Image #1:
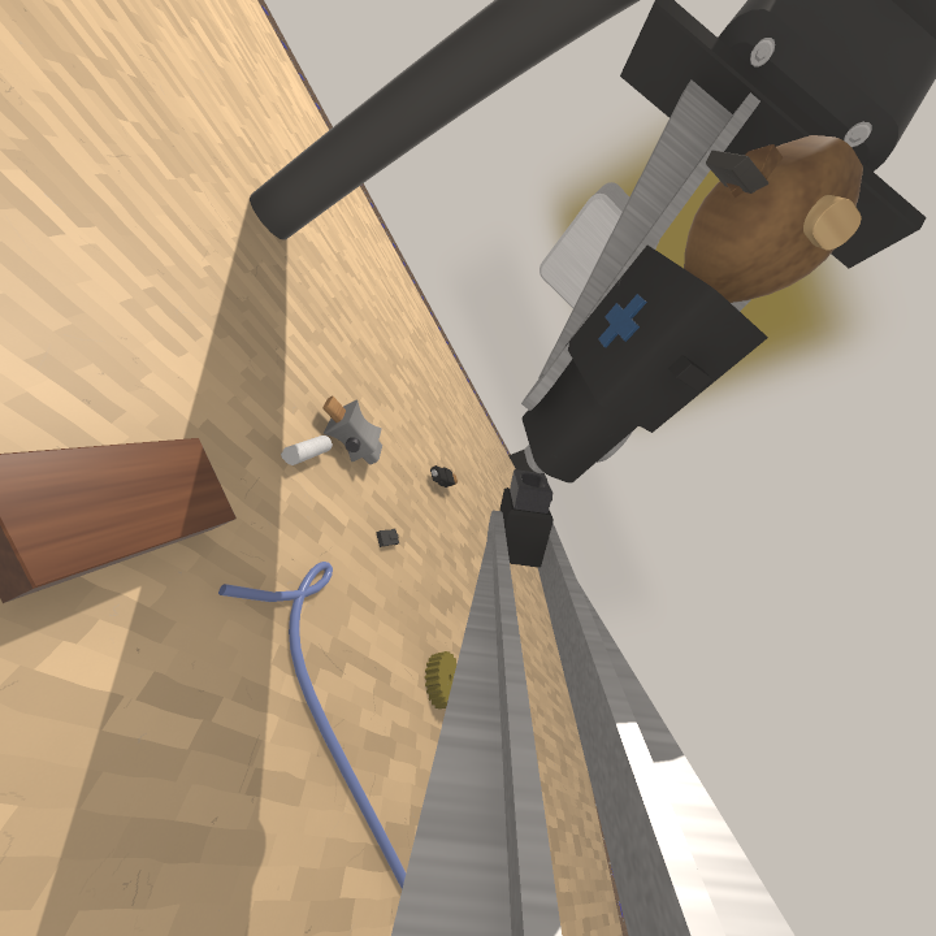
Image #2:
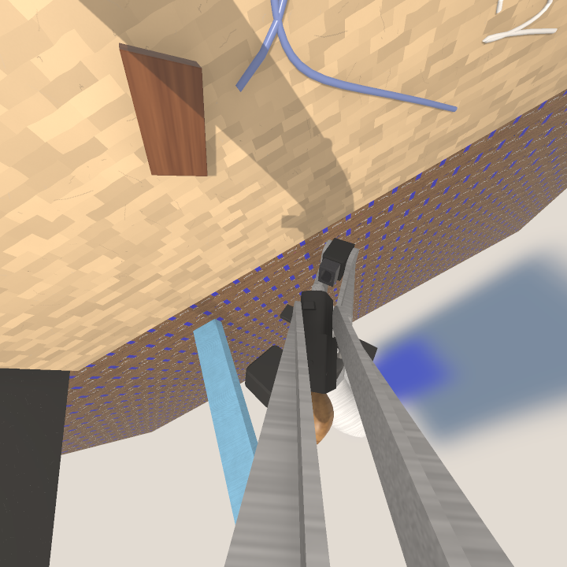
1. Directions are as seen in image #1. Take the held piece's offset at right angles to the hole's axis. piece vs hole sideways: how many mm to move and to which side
1 mm, right

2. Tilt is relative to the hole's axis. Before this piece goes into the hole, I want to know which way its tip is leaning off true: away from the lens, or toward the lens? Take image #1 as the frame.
Away from the lens

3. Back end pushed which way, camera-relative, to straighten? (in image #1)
Away from the camera.

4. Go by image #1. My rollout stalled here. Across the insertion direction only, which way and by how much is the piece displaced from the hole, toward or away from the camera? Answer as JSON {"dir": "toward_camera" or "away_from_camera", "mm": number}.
{"dir": "toward_camera", "mm": 3}

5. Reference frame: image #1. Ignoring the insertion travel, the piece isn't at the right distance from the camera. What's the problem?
It's too close to the camera.

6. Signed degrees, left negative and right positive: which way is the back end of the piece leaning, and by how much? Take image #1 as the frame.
+27°

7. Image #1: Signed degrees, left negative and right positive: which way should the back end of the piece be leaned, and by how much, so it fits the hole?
-27°

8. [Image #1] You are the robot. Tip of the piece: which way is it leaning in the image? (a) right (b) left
b

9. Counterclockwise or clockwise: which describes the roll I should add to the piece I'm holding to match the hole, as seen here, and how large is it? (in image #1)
Clockwise, 15°.

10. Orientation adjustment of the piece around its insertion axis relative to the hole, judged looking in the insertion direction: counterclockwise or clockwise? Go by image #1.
clockwise

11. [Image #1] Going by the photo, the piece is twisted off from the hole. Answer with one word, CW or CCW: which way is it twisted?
CCW

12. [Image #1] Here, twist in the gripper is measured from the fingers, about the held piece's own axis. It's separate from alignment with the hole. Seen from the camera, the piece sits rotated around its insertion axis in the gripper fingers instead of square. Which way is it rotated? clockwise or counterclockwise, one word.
counterclockwise

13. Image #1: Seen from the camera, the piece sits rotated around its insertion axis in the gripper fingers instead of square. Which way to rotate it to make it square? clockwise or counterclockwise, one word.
clockwise
